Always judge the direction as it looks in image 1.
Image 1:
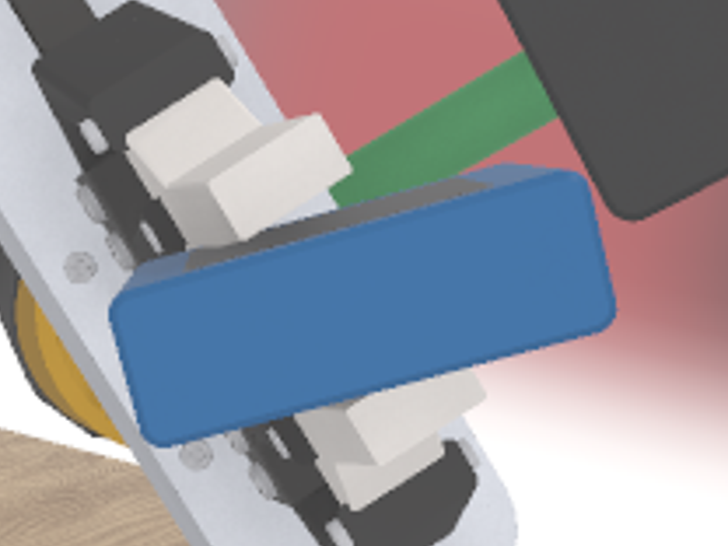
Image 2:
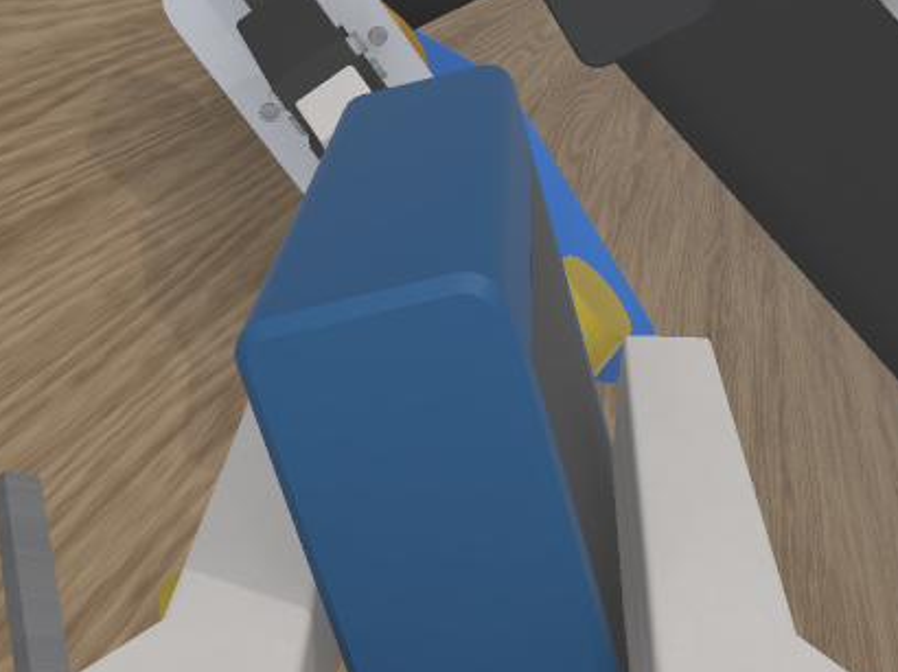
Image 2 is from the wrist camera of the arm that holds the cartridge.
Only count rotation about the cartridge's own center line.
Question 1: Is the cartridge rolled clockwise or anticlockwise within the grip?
Clockwise
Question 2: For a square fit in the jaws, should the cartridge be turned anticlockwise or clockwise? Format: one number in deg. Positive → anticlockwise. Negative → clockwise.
17
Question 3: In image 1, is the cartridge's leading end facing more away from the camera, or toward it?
Toward
